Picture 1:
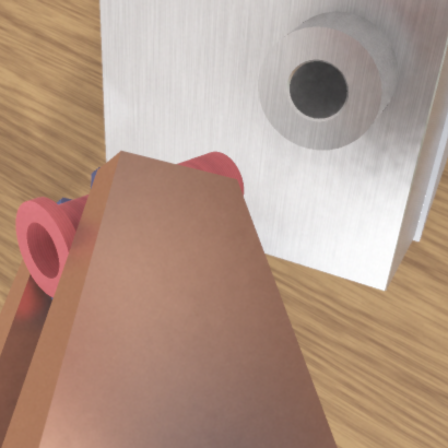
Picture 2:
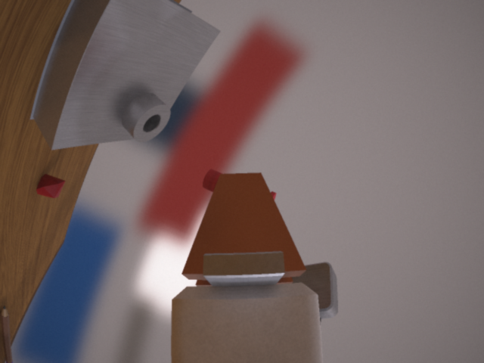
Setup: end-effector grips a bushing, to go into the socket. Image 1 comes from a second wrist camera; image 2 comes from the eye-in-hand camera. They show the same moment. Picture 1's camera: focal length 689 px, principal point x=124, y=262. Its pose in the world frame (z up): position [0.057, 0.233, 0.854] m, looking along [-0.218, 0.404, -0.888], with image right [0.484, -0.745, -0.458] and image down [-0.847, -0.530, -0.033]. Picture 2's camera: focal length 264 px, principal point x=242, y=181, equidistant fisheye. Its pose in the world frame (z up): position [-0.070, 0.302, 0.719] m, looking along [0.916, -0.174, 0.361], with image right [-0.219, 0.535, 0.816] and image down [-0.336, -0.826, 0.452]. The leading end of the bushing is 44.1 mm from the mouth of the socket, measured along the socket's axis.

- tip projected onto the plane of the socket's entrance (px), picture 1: x=317, y=90

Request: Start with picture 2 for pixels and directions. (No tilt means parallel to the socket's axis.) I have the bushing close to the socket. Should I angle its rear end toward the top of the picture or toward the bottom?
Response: Bottom

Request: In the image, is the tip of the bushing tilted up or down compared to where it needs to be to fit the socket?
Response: down
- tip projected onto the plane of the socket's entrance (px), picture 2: x=152, y=124

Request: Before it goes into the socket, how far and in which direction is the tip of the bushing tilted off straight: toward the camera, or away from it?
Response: 6.9° away from the camera
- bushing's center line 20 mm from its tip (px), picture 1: x=120, y=221
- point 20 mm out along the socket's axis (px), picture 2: x=175, y=147
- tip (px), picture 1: x=220, y=182
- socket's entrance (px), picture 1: x=316, y=91
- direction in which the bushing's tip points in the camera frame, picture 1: [0.78, -0.33, 0.52]
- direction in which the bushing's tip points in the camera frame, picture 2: [-0.89, -0.39, 0.24]
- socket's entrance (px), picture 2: x=152, y=123
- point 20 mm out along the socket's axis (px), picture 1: x=278, y=127
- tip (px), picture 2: x=208, y=178
